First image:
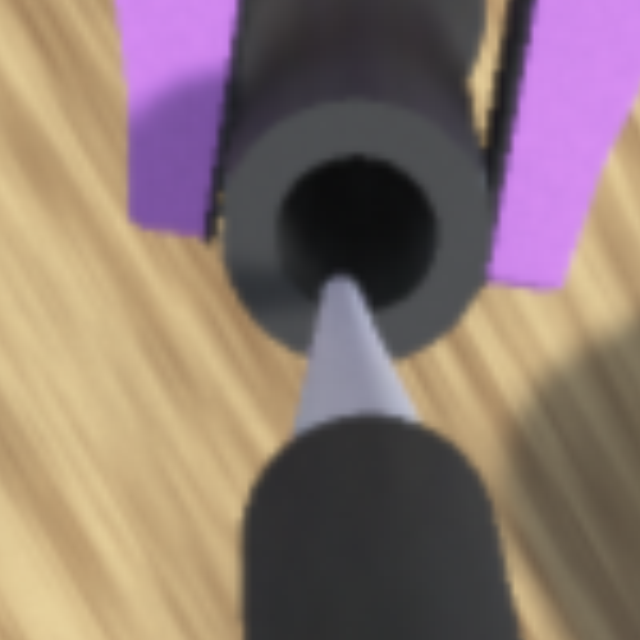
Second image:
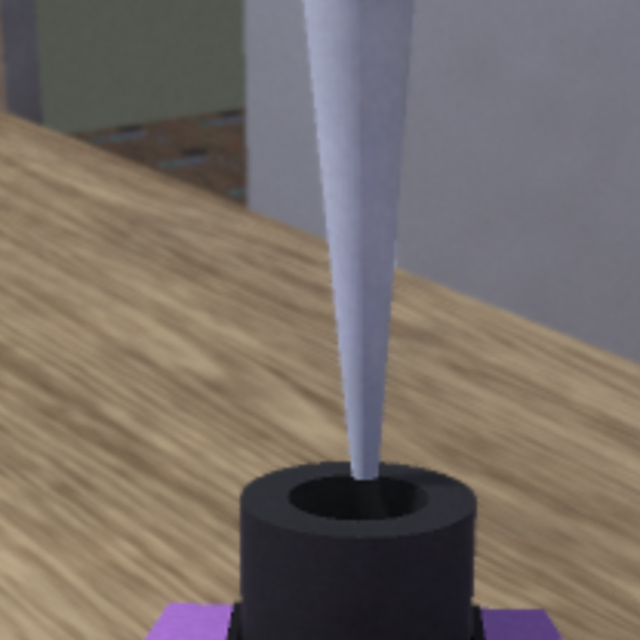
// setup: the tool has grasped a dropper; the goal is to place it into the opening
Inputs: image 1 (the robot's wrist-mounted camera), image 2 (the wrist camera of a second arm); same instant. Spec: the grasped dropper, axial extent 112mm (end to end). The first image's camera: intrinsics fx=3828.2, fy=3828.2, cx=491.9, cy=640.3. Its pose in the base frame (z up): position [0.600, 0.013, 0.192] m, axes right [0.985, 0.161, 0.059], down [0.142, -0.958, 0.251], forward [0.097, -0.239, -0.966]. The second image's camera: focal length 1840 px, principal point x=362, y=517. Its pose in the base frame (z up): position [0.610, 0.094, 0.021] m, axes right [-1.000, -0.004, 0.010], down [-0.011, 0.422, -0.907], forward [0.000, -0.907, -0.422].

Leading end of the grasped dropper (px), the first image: x=339, y=292
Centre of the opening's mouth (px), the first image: x=356, y=235
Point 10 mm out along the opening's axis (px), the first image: x=357, y=278
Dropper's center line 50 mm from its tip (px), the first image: x=372, y=568
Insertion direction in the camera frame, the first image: [-0.04, -0.34, 0.94]
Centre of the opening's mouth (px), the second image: x=358, y=496
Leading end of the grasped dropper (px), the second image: x=365, y=475
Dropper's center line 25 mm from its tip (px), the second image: x=360, y=107
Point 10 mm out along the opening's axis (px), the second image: x=360, y=352
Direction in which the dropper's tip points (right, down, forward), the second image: [0.01, 0.94, 0.34]
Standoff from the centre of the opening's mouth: 0.4 mm
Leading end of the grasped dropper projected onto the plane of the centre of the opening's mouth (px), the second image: x=365, y=480
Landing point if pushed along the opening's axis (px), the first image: x=339, y=291
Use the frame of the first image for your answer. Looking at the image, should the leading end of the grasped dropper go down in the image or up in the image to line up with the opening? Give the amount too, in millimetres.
Up, 3.3 mm
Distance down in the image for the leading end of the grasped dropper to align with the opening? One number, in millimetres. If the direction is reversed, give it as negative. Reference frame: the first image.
-3.3
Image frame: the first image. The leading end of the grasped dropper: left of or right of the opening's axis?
Left
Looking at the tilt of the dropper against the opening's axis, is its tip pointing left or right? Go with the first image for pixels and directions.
Left
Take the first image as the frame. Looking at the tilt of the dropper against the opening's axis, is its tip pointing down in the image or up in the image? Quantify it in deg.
0 degrees
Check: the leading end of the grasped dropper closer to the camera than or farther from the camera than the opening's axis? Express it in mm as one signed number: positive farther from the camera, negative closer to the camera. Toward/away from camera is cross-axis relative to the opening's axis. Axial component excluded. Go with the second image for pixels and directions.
3.4
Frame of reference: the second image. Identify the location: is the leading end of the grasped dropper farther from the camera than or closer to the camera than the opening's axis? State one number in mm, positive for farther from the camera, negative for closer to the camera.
3.4
